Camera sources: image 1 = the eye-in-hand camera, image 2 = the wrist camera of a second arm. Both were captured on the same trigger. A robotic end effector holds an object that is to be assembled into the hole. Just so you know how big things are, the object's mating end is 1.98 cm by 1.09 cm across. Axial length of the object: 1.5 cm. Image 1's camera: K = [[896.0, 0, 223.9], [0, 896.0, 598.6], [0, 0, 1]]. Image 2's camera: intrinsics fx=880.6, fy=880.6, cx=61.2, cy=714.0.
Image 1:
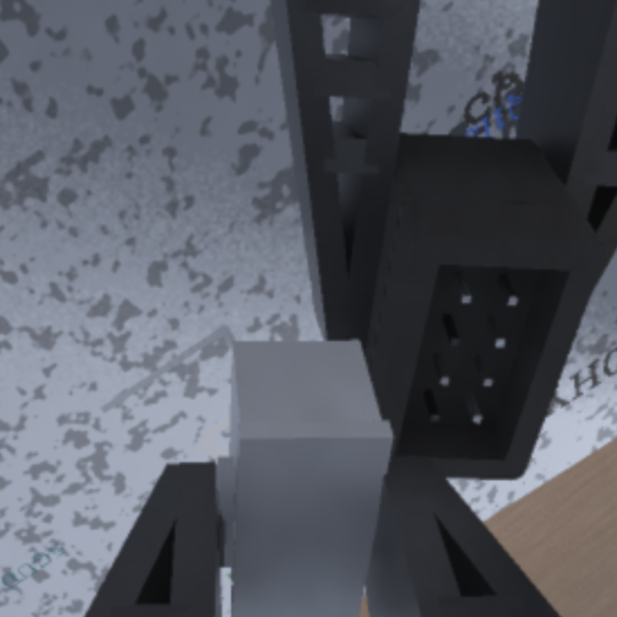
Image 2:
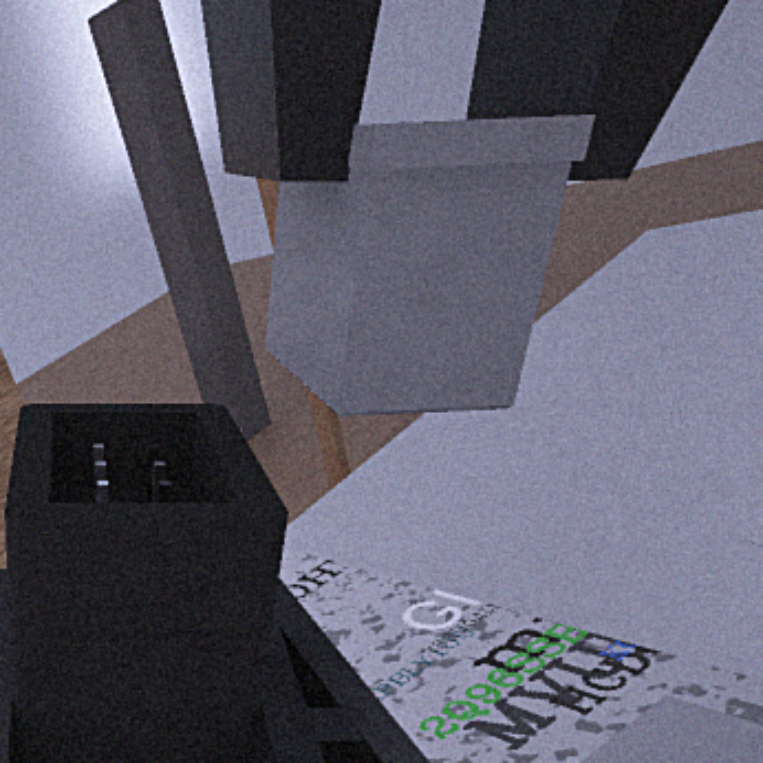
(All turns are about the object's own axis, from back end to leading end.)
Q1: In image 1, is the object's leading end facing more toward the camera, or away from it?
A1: Away
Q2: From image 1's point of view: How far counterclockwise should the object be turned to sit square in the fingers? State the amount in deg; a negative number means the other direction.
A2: 3
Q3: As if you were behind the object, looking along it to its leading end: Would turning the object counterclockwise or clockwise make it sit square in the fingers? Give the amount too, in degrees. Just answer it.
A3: Counterclockwise, 3°
